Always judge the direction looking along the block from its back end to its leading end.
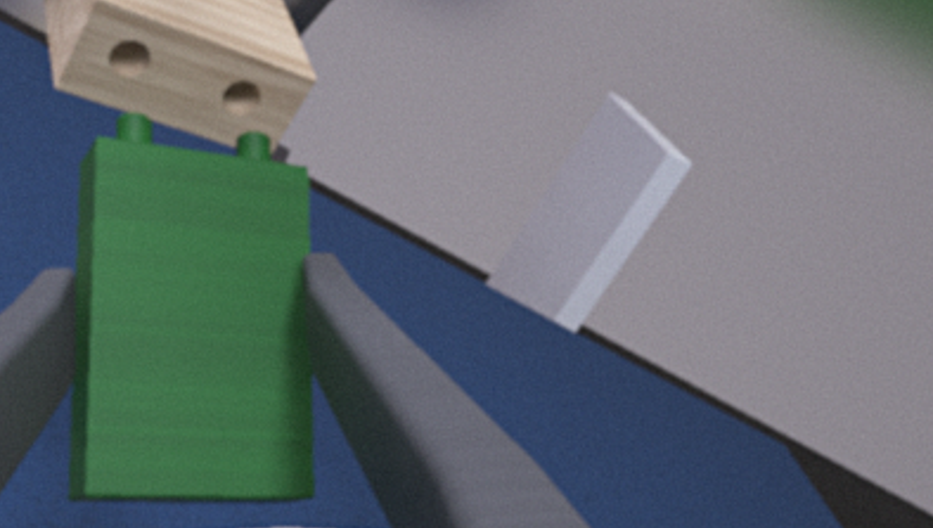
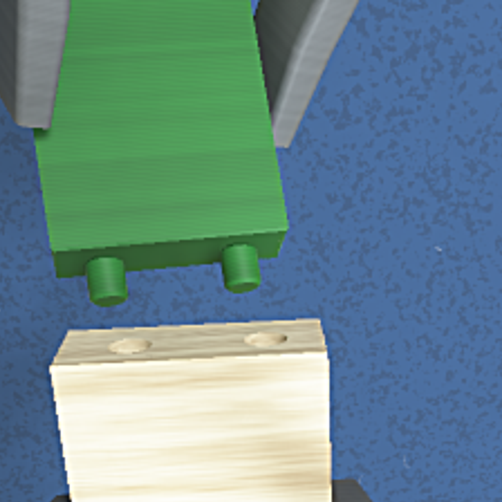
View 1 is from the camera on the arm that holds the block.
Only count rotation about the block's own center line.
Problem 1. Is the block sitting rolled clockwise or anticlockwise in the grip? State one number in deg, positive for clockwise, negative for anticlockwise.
+22.4

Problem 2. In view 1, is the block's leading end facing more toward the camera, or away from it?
away

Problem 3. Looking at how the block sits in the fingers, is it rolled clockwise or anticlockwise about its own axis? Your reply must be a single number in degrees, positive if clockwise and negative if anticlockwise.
+22.4
